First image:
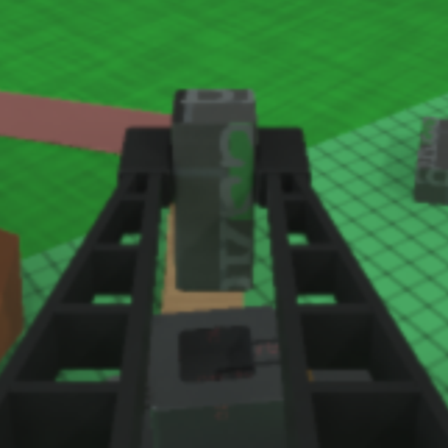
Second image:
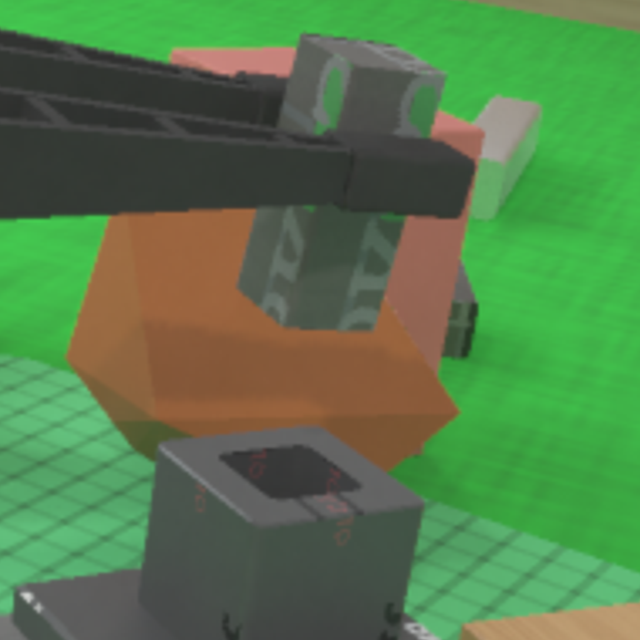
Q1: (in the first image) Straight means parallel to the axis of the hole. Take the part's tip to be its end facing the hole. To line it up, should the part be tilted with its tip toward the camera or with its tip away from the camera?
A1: Tilt it 5° with its tip away from the camera.
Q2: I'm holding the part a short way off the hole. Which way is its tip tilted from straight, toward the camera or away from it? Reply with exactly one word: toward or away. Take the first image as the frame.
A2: toward
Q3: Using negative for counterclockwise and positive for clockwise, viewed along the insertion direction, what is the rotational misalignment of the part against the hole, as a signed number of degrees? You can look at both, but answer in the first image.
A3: +4°
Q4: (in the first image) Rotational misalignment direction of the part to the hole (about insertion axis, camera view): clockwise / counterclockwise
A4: clockwise
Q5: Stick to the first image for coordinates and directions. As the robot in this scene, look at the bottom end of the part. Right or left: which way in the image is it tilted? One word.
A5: left
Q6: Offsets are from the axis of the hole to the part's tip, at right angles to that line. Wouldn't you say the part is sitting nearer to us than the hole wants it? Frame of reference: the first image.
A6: Yes
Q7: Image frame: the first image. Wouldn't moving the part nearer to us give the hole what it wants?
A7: No
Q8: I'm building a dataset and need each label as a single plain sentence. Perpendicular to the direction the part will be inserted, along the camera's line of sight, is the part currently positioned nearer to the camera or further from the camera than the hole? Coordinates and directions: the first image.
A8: It is positioned nearer to the camera.
